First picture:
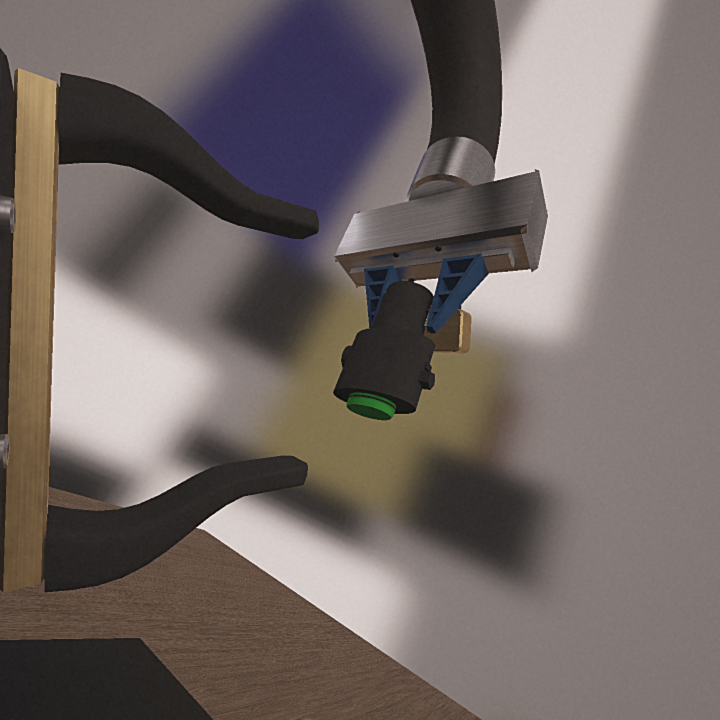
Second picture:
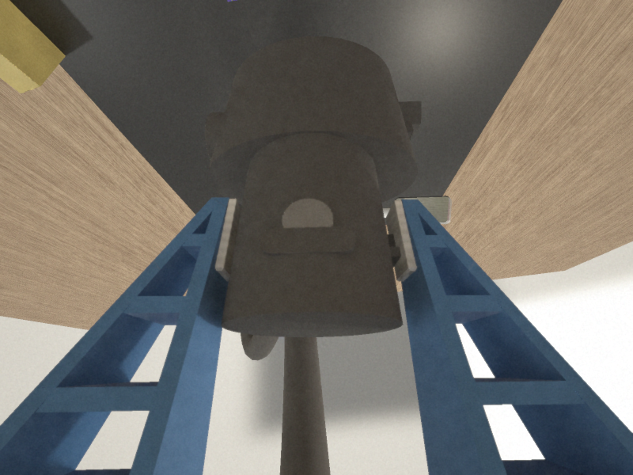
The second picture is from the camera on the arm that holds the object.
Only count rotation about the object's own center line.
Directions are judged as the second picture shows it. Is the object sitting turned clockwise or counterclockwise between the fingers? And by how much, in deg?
3.7° counterclockwise

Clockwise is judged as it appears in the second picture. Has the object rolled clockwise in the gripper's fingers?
no
